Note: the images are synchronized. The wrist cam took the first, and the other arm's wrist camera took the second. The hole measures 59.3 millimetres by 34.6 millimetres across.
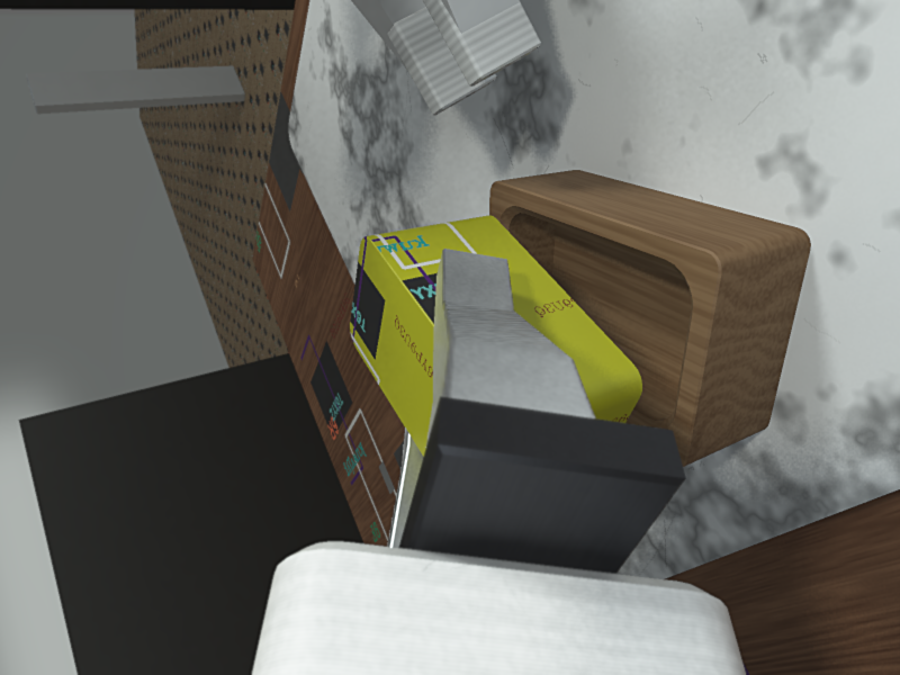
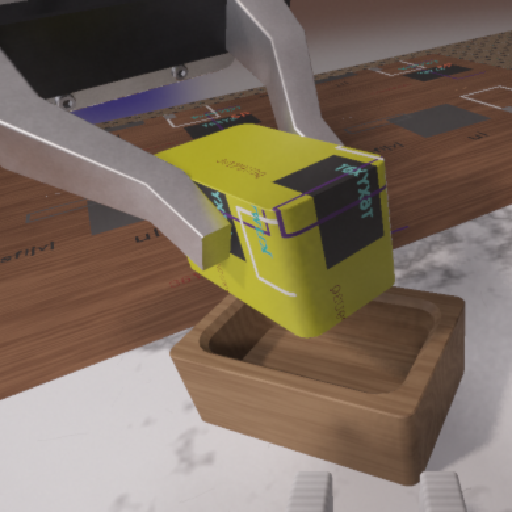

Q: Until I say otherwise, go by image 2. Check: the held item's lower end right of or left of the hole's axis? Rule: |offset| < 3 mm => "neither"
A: left
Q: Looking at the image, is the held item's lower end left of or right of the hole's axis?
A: left
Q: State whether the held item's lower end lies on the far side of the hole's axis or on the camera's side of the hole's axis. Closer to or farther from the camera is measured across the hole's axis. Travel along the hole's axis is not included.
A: far side
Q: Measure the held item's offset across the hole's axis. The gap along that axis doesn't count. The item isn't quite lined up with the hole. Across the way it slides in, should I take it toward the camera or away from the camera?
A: toward
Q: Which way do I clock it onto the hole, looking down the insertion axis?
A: Counterclockwise
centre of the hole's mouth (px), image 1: (575, 310)
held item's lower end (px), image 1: (537, 338)
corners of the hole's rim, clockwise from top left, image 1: (503, 208), (689, 278), (664, 434), (498, 332)
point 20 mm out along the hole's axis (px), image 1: (505, 329)
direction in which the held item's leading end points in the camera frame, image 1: [0.85, -0.23, 0.48]
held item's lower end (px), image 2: (287, 271)
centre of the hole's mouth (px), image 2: (319, 325)
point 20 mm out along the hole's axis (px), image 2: (305, 264)
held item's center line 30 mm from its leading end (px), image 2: (258, 159)
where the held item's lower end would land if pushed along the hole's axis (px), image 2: (299, 320)
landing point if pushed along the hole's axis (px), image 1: (595, 321)
